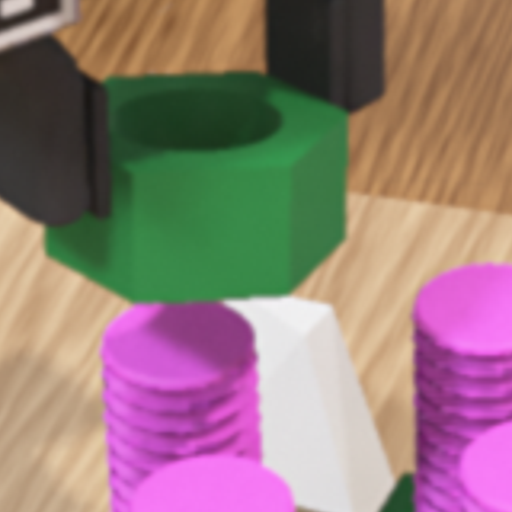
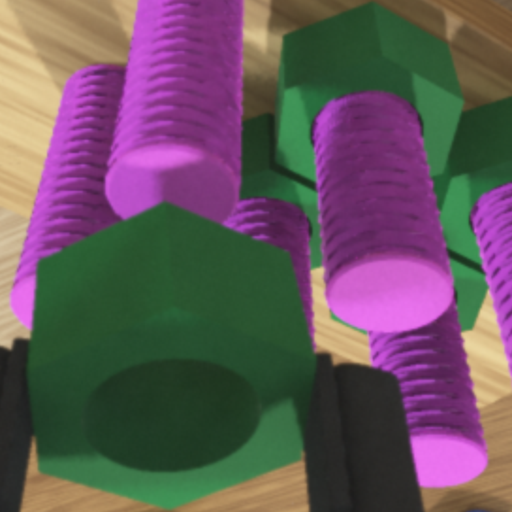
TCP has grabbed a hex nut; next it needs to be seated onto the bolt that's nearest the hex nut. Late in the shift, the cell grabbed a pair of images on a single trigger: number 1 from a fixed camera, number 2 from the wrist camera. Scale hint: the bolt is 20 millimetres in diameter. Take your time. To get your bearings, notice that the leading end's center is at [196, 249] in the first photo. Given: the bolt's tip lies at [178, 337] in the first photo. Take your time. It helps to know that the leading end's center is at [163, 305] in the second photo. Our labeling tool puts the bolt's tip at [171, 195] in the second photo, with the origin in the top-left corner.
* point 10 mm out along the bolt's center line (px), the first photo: [175, 270]
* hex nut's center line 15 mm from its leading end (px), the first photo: [196, 135]
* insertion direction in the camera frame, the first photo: [0.00, 0.87, 0.49]
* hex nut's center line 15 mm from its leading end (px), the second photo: [170, 403]
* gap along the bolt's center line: 15.3 mm
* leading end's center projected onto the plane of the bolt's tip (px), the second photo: [171, 217]
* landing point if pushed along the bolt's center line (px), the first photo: [201, 353]
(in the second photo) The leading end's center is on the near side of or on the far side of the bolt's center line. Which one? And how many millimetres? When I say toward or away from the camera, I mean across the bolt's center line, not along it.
far side, 4.6 mm
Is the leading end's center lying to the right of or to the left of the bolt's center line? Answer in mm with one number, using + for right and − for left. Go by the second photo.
+0.3
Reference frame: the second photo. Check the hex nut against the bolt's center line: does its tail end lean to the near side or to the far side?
near side
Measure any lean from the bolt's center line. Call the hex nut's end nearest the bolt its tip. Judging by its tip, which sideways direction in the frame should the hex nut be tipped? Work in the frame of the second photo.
Right
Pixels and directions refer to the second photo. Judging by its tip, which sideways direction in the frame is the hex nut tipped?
Left
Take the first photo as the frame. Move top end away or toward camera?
toward
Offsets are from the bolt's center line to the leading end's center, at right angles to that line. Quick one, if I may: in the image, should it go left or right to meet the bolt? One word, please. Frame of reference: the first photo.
left
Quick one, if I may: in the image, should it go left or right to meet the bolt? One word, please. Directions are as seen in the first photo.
left
